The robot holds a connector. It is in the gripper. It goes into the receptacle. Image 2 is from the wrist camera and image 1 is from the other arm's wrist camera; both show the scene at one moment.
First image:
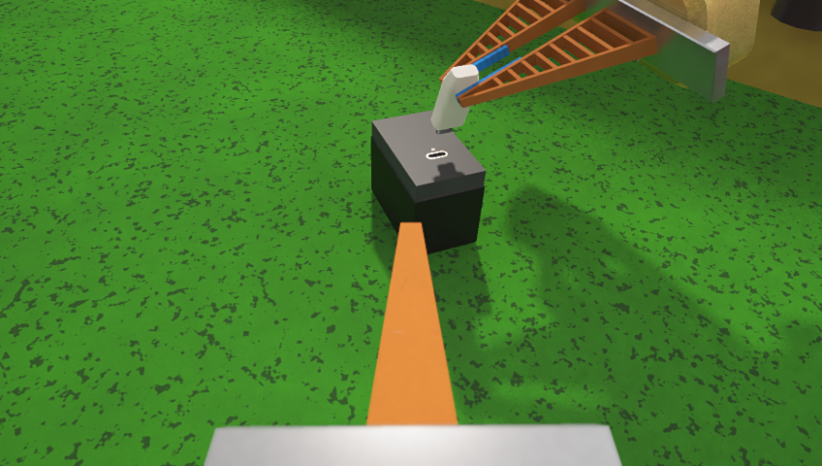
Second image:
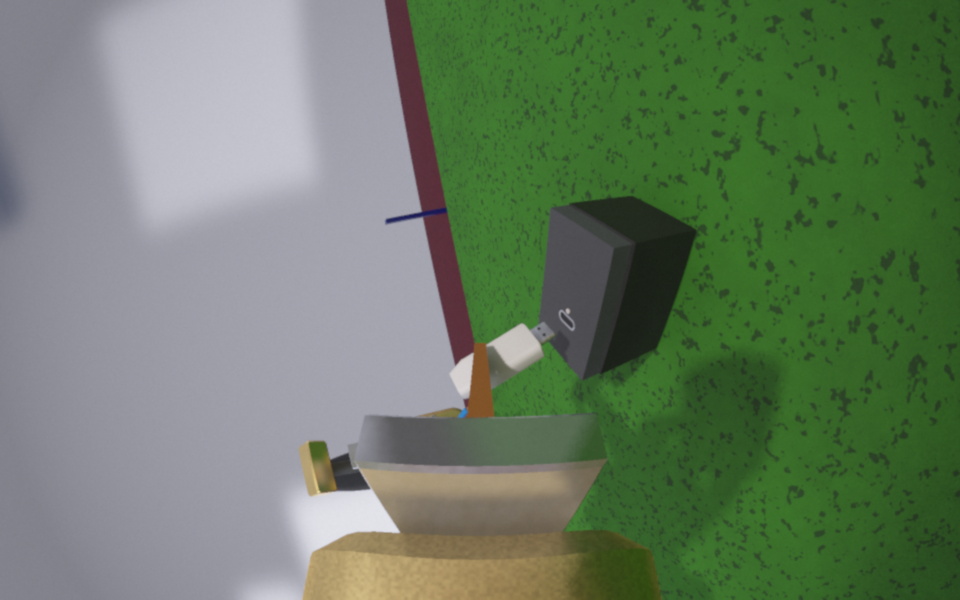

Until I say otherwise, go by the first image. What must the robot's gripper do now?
Swing the connector's back end 9° left and 19° farther from the camera, pivoting on its tip. Shift the connector 2 mm left and 4 mm closer to the camera. Then slide it straight in.
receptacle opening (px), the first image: (436, 155)
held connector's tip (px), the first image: (443, 131)
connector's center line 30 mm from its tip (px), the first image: (459, 86)
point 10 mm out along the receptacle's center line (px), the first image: (438, 136)
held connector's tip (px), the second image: (549, 328)
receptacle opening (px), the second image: (566, 320)
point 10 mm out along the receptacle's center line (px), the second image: (545, 327)
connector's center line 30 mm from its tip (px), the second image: (479, 372)
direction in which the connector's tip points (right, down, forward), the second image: [0.86, -0.51, 0.08]
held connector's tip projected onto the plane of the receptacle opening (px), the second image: (573, 321)
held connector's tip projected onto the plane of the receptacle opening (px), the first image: (442, 150)
